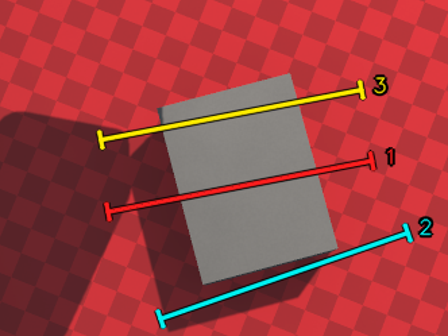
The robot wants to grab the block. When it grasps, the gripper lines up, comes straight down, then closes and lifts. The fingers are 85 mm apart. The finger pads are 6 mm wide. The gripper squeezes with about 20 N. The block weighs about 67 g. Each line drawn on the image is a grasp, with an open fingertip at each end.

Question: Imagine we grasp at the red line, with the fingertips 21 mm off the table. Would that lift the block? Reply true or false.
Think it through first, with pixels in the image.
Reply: Open fingertips: (108, 211) and (371, 160)
Way in: clear.
The fingers overlap it by 9 mm from their tips.
Width at the pads: 43 mm
Once gripped, the pads press on it head-on.
Weight: about 67 g
Center of mass: (246, 182), 1 mm horizontally from the middle of where it's gripped
The pads can hold that.
Answer: true
